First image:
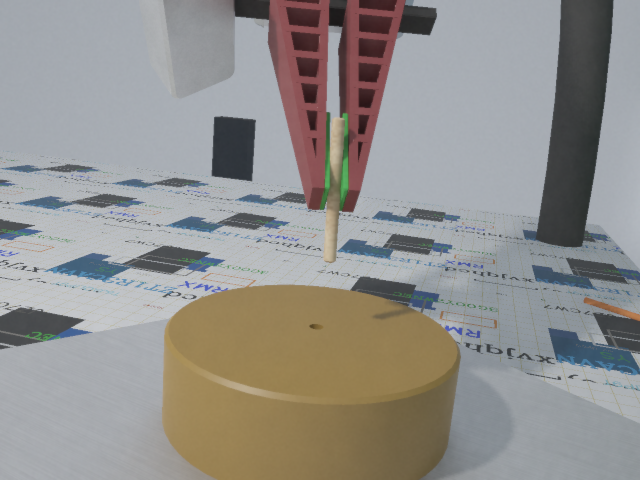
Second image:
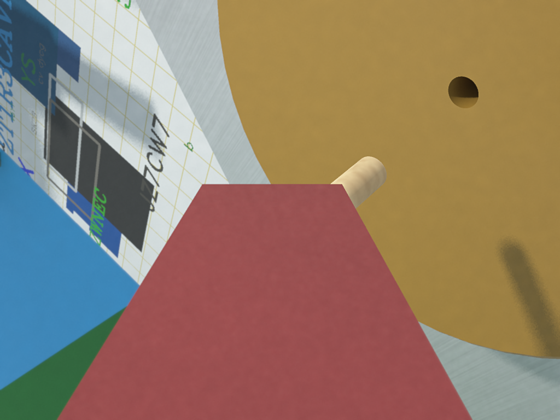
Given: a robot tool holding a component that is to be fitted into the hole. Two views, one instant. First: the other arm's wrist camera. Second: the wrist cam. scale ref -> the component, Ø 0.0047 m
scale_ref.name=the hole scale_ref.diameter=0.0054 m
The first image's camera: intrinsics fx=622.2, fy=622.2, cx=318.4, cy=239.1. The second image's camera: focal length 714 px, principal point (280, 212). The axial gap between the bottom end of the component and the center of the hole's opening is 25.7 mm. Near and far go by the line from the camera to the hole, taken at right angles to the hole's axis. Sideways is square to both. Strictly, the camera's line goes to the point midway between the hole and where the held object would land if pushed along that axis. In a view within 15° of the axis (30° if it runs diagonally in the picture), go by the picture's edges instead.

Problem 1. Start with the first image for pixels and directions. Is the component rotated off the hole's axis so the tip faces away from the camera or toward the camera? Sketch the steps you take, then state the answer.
If it were straight, the component would be seen about 75° from end-on
It's seen about 80° from end-on
Its rear end leans 80 - 75 = 5° away from the camera, so its tip points toward the camera
Final answer: Toward
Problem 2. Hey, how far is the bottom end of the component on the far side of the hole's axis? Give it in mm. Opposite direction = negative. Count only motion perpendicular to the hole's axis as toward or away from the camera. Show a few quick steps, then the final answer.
The first image: tip at (329, 261), hole at (316, 326)
The second image: tip at (374, 169), hole at (463, 92)
Let g be the gap along the axis, d the offset away from the first image's camera, and s the offset to the right in the first image
s ≈ 2.7 mm
In the first image it looks 24.1 mm out along the axis: 0.93 g + 0.37 d = 24.1
In the second image it looks 2.0 mm across the axis (down is positive): 0.81 d + 0.59 s = 2.0
Solving: g = 25.7 mm, d = 0.5 mm
Final answer: 0.5
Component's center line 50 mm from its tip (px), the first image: (338, 124)
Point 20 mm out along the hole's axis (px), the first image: (320, 276)
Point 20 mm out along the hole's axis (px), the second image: (396, 137)
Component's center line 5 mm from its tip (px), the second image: (356, 184)
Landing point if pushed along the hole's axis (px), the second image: (461, 108)
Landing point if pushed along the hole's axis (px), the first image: (323, 326)
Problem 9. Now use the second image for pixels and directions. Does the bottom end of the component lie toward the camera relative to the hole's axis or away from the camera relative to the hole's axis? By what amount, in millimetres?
Away, 2.0 mm
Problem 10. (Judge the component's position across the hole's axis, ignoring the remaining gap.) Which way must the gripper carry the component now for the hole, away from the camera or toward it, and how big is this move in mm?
Toward the camera, 2.0 mm.
